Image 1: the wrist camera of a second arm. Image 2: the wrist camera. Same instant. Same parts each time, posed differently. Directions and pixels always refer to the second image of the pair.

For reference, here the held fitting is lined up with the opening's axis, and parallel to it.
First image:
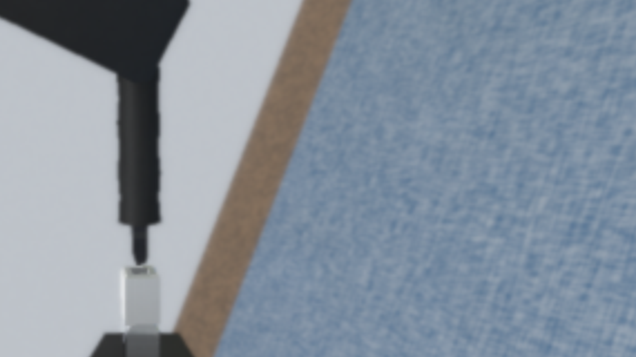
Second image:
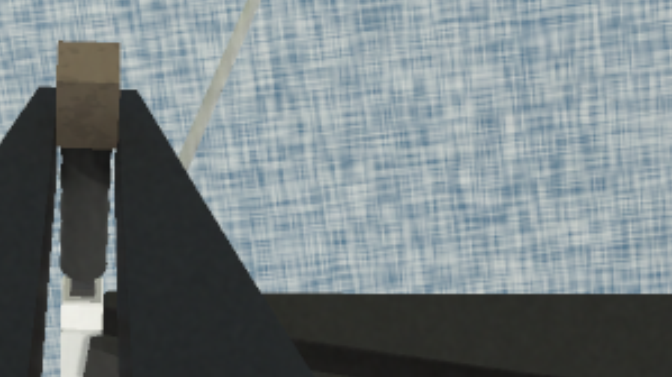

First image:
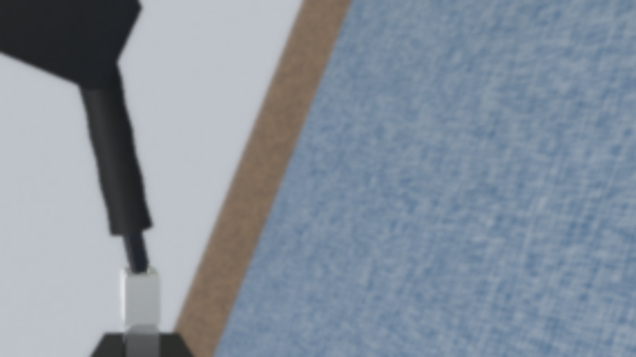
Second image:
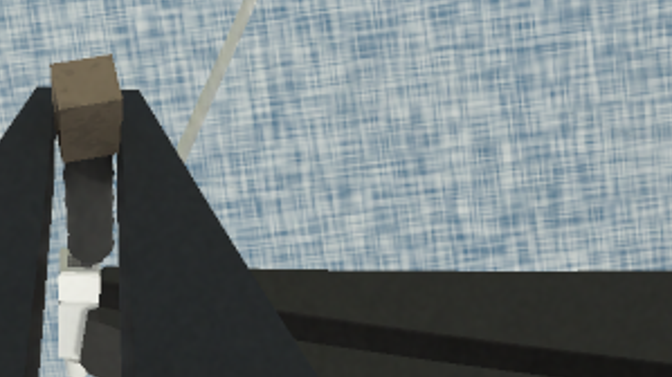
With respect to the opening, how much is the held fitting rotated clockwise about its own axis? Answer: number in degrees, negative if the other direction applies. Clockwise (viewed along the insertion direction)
-12
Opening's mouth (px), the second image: [79, 260]

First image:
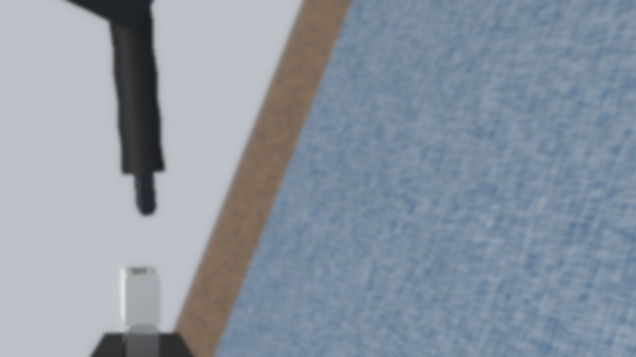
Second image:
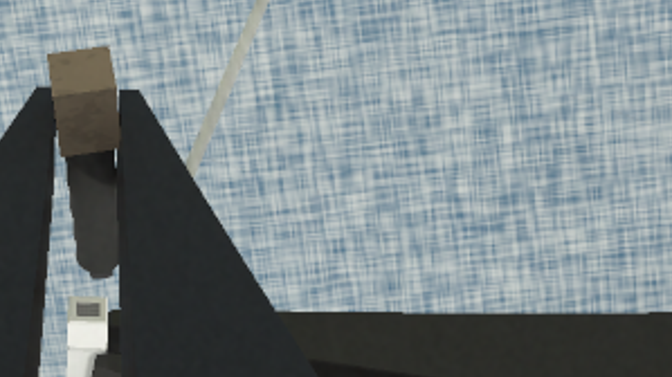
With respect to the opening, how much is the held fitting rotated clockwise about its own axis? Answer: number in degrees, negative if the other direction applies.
-9
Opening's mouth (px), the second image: [88, 309]

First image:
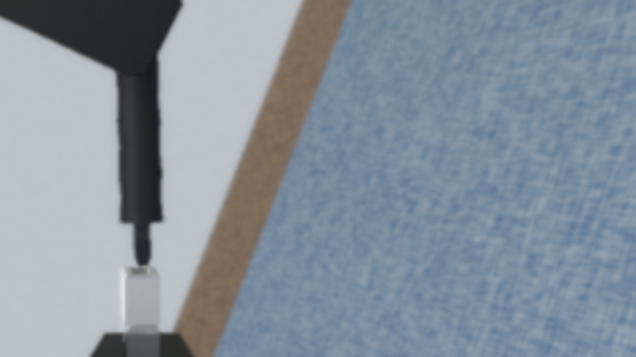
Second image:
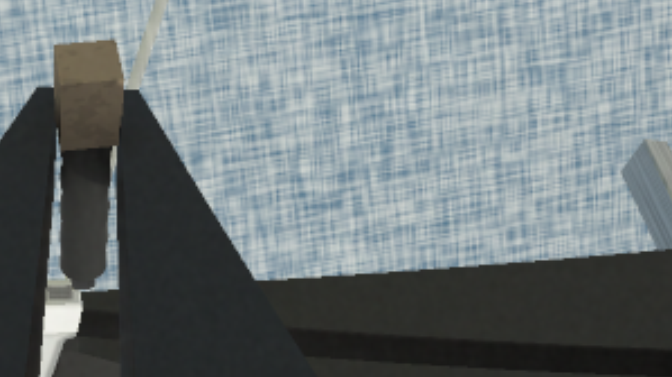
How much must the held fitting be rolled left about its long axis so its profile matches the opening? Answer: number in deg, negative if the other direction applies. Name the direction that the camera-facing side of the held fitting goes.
1
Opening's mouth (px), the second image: [60, 292]

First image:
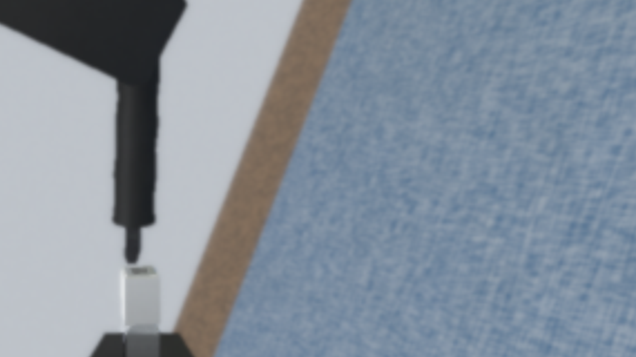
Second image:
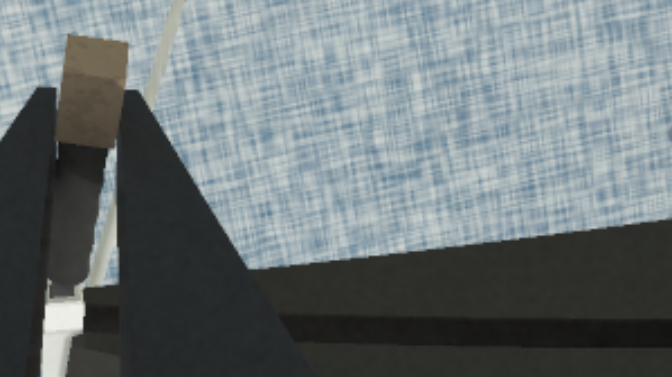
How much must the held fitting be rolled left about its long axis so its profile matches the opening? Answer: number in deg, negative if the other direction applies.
-11
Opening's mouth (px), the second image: [61, 290]
